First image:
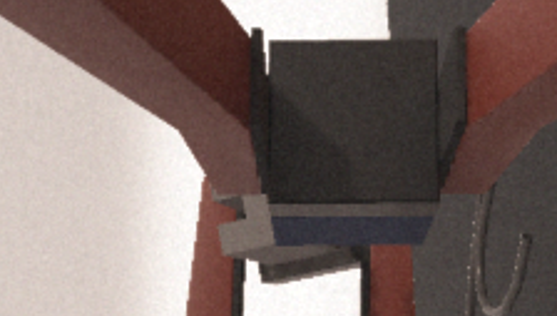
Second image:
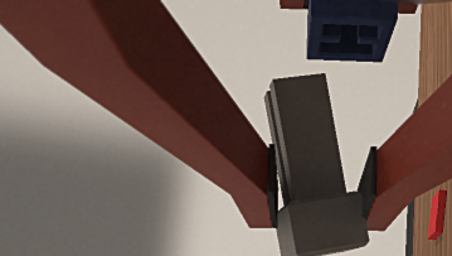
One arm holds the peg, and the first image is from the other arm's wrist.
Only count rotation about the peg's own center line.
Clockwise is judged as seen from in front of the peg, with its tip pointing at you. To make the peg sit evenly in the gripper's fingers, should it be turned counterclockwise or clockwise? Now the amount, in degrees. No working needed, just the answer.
Clockwise, 13 degrees
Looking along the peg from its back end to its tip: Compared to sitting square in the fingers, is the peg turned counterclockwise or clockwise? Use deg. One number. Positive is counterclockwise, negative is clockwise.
-13
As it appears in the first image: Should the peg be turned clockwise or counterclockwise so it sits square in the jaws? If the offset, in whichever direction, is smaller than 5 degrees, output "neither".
Clockwise
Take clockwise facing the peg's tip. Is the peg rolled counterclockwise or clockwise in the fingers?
Counterclockwise
